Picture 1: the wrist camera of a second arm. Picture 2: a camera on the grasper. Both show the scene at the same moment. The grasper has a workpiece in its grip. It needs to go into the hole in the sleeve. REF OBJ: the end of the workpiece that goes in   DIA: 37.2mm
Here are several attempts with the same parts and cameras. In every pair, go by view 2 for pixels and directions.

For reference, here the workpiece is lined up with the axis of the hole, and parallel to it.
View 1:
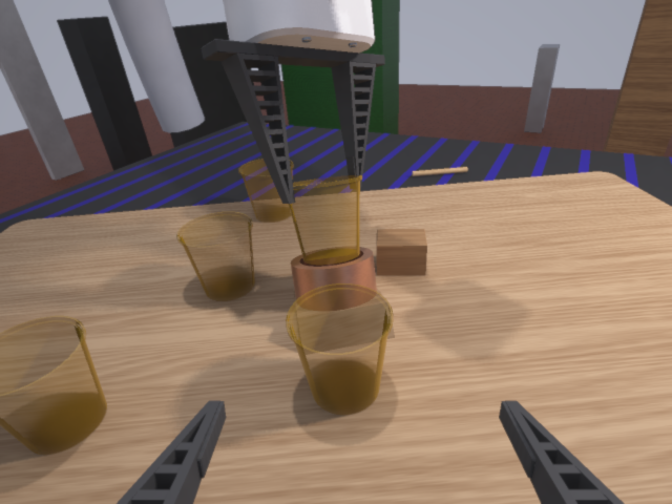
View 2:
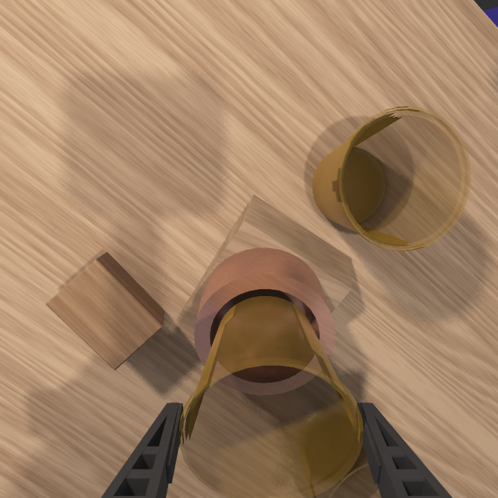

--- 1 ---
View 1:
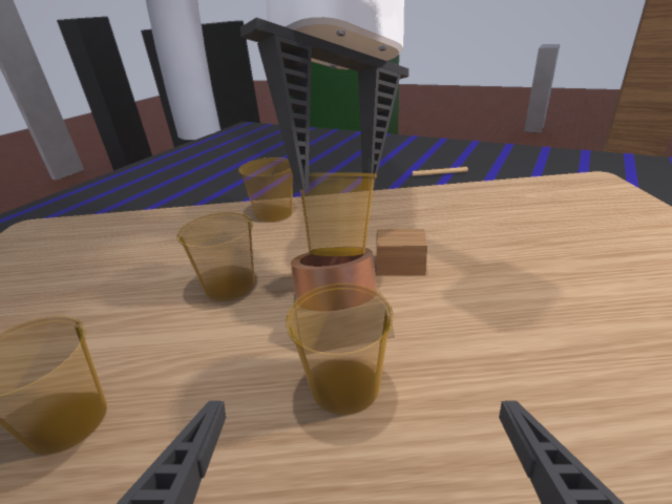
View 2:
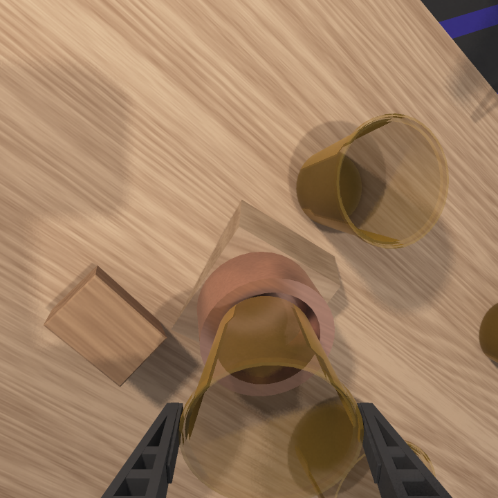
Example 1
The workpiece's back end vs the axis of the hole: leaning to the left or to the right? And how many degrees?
Left, 8.4 degrees

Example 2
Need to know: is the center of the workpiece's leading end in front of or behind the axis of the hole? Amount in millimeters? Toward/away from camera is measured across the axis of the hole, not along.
In front, 4 mm

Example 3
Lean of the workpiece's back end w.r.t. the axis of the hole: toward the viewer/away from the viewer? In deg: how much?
Toward, 3.0 degrees

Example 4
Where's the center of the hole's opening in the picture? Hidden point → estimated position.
(268, 340)

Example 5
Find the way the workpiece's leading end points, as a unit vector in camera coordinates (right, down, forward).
[0.00, -0.36, 0.93]
